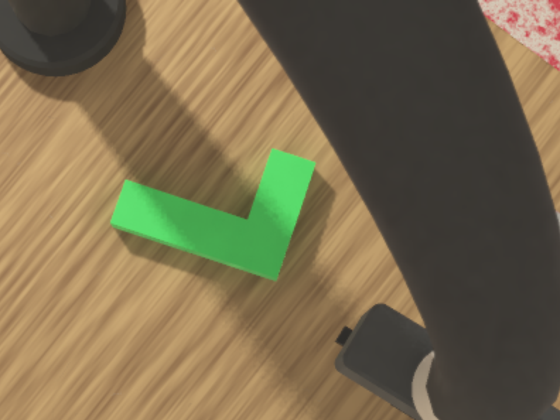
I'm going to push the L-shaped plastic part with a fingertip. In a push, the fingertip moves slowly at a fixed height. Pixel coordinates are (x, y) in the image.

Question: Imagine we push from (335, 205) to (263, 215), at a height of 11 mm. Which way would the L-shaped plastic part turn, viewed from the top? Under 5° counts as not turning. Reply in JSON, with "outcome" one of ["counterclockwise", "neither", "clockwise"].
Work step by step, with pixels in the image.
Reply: In the image, it goes mostly left.
The center of mass is at (225, 219).
The push's line passes through the center of mass.
Pushing left, through the center of mass, slides it with almost no turn.
Answer: {"outcome": "neither"}
